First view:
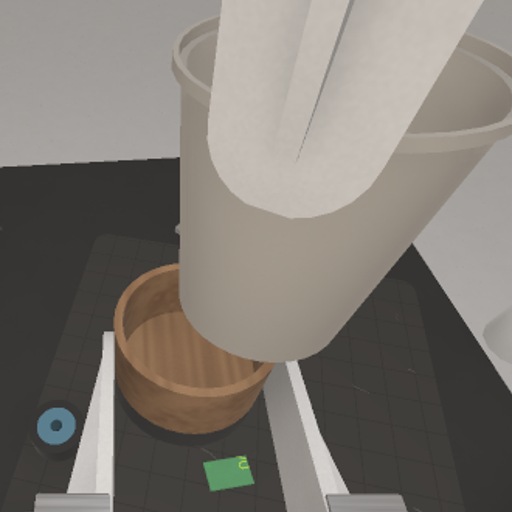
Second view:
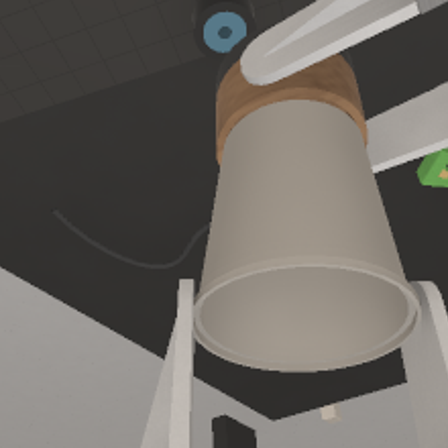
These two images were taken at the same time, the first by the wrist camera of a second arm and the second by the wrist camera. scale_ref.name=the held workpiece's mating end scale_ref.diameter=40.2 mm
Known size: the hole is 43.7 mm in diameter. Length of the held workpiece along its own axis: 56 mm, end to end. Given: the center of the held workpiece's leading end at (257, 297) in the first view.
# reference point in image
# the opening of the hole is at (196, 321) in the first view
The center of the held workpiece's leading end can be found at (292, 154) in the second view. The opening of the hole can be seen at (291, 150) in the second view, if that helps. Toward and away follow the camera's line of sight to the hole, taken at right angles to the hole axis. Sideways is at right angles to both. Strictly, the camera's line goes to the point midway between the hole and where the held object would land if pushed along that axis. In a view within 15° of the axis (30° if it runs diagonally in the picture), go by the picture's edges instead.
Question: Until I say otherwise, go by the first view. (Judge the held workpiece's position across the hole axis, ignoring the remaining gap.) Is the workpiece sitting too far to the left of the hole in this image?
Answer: No
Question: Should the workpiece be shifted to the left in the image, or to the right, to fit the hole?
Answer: It should be shifted to the left.
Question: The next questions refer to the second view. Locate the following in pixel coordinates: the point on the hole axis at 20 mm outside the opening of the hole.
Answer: (296, 195)
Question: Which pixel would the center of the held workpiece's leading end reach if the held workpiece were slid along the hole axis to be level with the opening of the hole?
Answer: (287, 117)
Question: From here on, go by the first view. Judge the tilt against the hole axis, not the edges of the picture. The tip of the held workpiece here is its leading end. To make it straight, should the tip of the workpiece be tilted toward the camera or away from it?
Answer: The tip should be tilted 2° away from the camera.
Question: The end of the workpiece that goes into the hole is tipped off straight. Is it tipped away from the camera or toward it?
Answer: toward
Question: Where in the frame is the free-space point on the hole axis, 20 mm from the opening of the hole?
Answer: (208, 274)
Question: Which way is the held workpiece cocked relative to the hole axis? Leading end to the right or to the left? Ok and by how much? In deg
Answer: right, 1 degree
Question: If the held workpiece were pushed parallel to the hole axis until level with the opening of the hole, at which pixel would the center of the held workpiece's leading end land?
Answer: (243, 334)
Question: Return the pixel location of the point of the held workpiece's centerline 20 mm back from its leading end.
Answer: (279, 235)
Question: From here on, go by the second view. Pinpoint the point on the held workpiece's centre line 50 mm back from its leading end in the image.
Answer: (300, 304)
